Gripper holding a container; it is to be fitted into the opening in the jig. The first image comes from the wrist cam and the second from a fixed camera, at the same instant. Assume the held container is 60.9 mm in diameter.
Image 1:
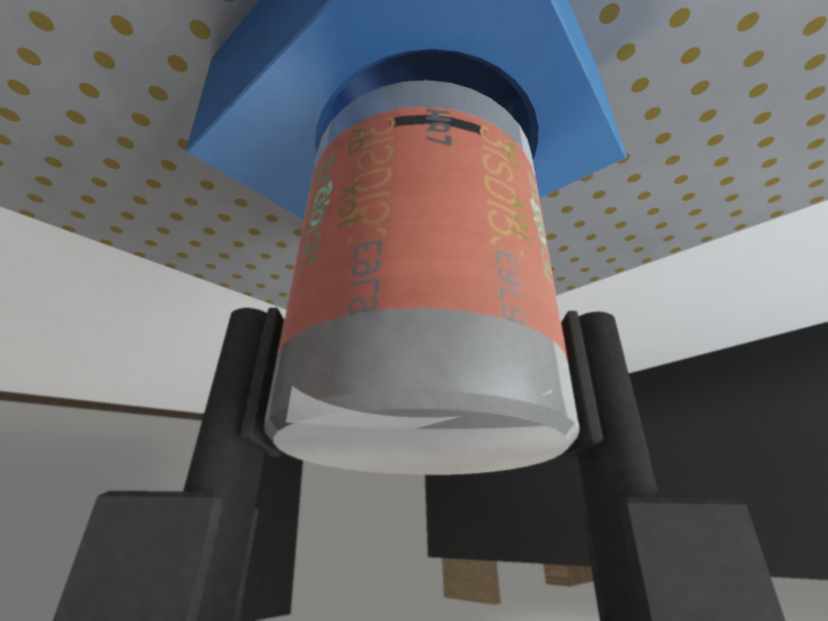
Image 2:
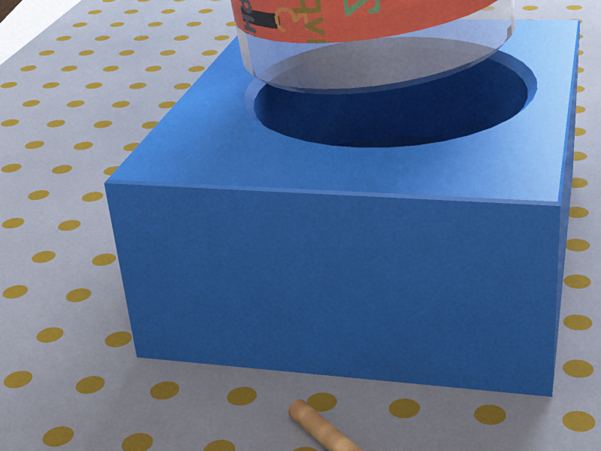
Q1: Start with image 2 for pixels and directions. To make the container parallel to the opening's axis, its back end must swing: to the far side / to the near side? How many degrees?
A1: 1 degree to the near side

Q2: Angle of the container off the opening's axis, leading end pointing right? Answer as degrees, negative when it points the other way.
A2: +5

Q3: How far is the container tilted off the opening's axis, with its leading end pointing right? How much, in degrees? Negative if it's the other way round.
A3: +5
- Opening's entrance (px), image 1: (426, 157)
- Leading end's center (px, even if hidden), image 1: (423, 178)
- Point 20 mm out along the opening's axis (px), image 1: (429, 209)
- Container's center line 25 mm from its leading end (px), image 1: (423, 245)
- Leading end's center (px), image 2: (378, 46)
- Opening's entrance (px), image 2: (388, 85)
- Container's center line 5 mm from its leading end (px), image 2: (375, 24)
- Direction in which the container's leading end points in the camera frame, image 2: [0.16, 0.88, 0.45]
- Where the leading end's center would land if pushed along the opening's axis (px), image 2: (380, 85)
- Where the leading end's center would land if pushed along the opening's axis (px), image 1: (422, 153)
